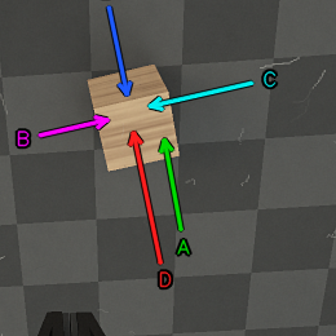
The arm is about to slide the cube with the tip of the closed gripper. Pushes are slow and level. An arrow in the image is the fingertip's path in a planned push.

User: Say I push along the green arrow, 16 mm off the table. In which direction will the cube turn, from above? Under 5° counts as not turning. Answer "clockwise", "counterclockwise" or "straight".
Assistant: counterclockwise
